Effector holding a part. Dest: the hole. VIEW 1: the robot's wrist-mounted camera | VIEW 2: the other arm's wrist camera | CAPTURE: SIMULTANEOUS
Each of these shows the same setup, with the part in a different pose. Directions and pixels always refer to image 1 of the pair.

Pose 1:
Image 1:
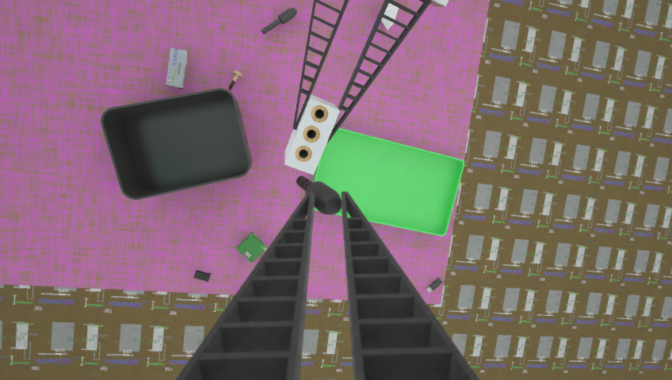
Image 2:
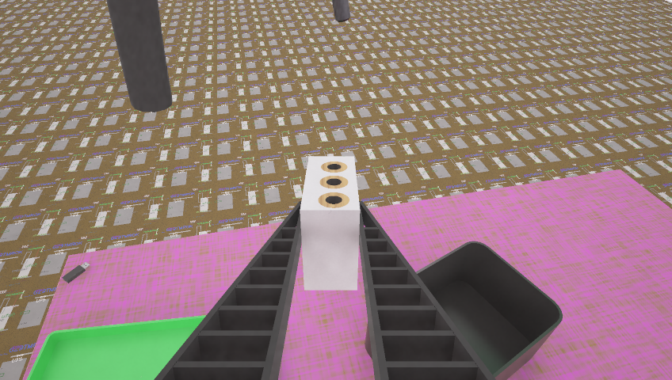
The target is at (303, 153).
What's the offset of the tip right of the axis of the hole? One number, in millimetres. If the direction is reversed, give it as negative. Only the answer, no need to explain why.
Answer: -4.1
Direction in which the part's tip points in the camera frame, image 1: [-0.36, -0.23, 0.91]

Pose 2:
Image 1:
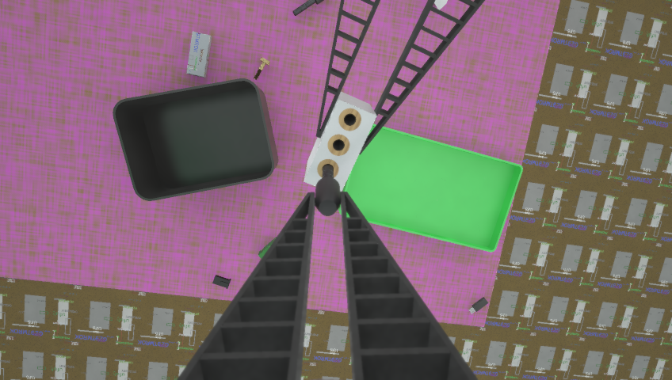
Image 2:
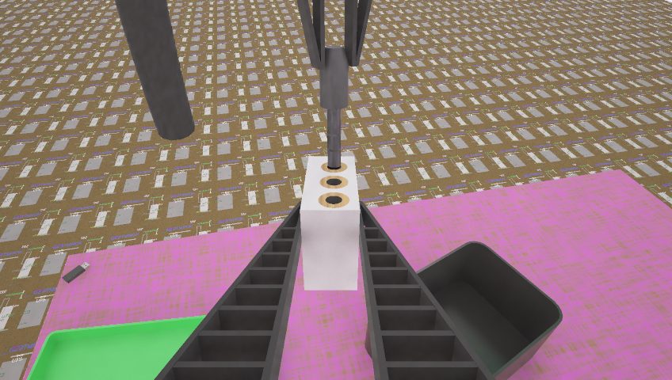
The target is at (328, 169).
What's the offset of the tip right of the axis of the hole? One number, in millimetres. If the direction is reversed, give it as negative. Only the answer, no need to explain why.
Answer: 0.0
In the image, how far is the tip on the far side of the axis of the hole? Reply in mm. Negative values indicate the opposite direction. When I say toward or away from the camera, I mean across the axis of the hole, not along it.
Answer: 0.0
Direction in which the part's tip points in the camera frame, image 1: [-0.02, -0.37, 0.93]

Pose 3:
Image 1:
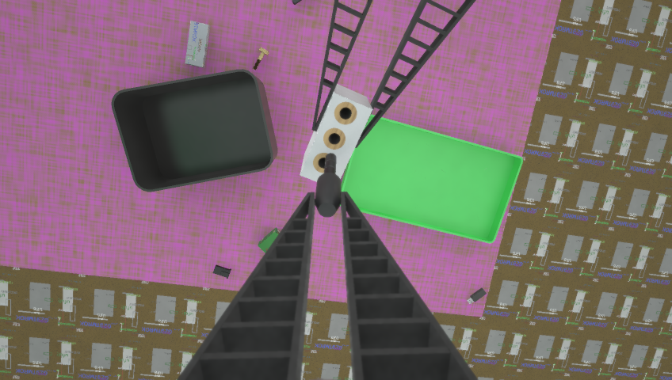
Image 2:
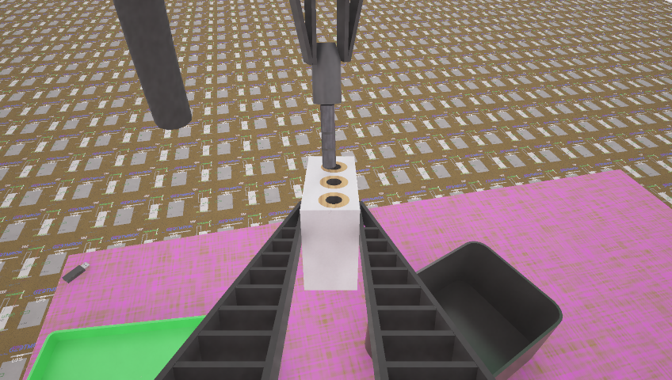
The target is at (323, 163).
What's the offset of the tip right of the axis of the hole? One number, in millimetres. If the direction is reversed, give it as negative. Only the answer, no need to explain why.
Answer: 4.1
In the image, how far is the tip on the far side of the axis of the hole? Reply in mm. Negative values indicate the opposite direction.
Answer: -4.5
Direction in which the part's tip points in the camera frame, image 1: [0.02, -0.52, 0.85]

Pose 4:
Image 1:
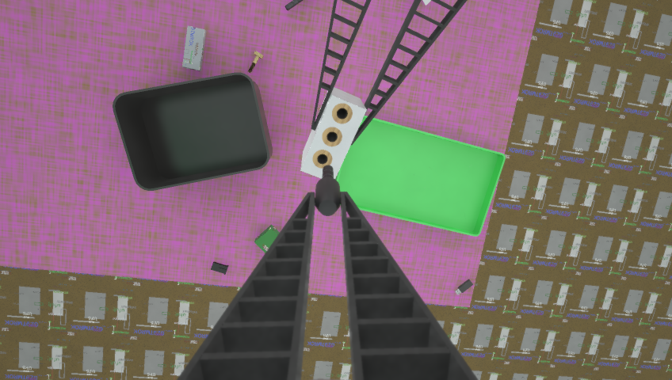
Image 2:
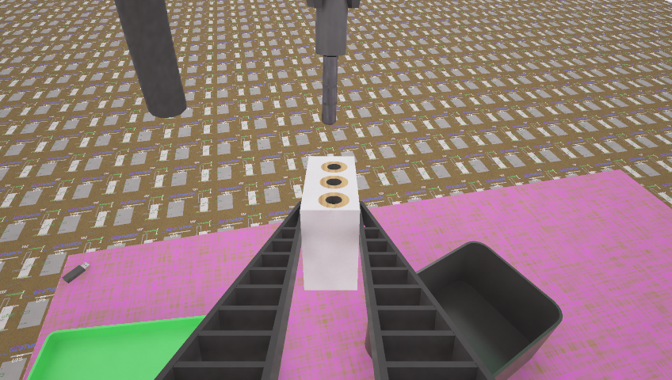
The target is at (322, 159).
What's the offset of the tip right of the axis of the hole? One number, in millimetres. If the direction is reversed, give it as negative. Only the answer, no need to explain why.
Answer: 3.1
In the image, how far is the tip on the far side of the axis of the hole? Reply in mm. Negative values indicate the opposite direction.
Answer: -1.1
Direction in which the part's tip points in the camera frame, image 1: [-0.02, -0.37, 0.93]

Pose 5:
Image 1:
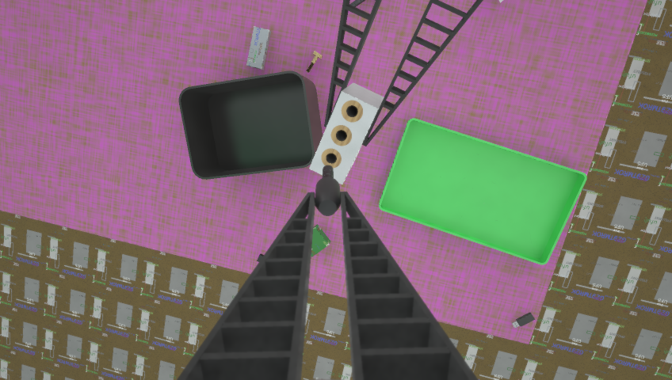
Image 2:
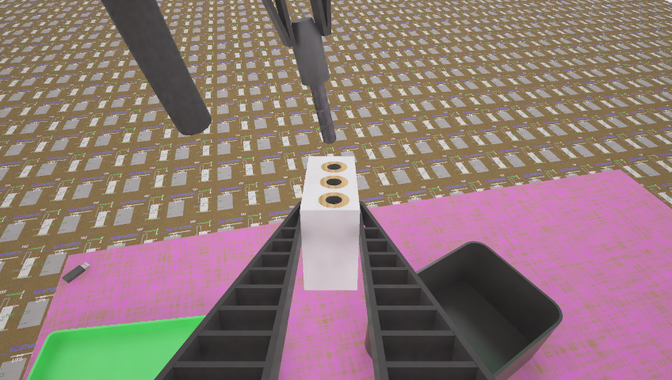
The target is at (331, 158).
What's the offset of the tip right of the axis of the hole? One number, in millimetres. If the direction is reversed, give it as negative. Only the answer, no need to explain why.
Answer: 0.6
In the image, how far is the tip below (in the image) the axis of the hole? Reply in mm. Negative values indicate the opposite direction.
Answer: 3.0
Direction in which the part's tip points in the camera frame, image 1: [-0.02, -0.37, 0.93]

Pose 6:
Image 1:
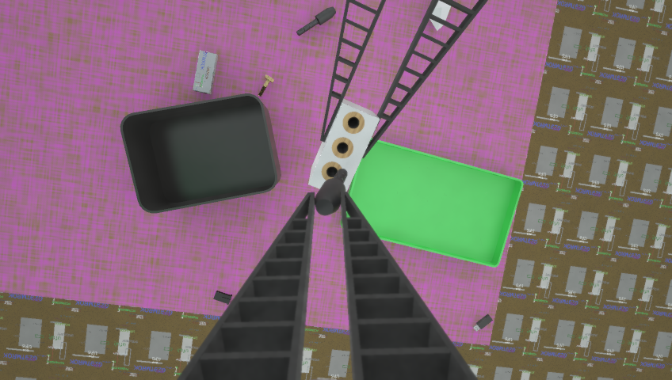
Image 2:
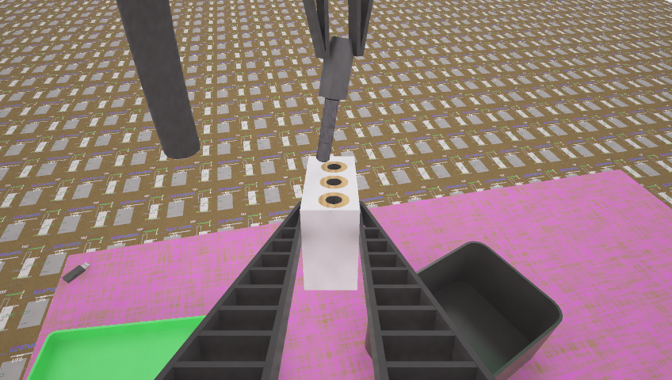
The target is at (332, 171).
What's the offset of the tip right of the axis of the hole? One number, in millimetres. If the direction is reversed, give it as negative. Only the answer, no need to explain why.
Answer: 6.2
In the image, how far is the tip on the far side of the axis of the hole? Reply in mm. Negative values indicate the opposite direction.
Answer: -0.1
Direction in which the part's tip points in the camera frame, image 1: [0.17, -0.33, 0.93]
